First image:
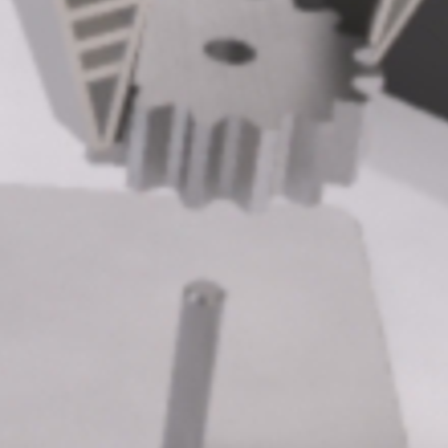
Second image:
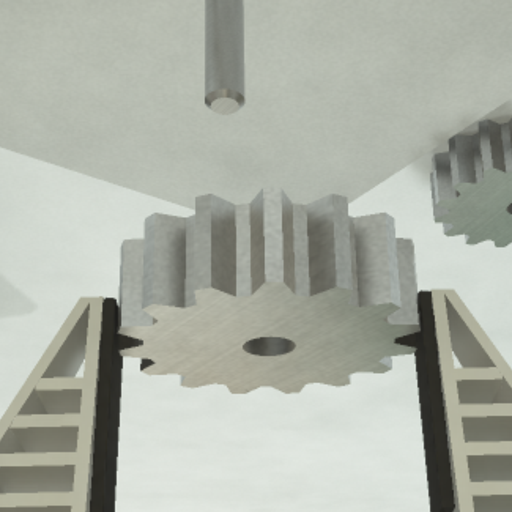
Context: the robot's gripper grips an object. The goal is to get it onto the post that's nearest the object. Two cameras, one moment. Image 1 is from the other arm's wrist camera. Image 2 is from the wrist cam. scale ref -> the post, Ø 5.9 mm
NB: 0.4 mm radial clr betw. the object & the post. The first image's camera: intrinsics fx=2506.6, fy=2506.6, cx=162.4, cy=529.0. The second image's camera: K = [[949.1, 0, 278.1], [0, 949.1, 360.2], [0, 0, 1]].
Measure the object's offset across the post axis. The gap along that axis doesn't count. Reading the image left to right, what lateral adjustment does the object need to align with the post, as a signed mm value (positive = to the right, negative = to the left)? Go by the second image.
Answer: -5.5 mm

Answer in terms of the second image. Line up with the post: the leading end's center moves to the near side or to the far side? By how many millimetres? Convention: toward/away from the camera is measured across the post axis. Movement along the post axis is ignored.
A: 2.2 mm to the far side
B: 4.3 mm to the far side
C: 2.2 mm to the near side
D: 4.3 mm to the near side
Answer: B

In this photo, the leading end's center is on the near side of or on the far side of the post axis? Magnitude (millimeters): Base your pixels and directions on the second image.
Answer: 4.3 mm to the near side
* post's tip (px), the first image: (205, 287)
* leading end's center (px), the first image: (218, 134)
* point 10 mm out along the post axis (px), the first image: (214, 224)
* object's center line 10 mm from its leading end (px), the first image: (228, 63)
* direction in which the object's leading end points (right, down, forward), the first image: [-0.11, 0.78, 0.62]
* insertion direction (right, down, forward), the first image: [-0.11, 0.78, 0.62]
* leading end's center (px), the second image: (267, 263)
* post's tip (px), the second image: (224, 106)
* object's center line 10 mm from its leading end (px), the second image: (268, 334)
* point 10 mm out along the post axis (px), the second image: (225, 166)
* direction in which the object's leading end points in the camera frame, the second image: [-0.02, -0.94, 0.35]
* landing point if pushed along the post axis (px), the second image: (263, 87)
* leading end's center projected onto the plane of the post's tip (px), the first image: (193, 314)
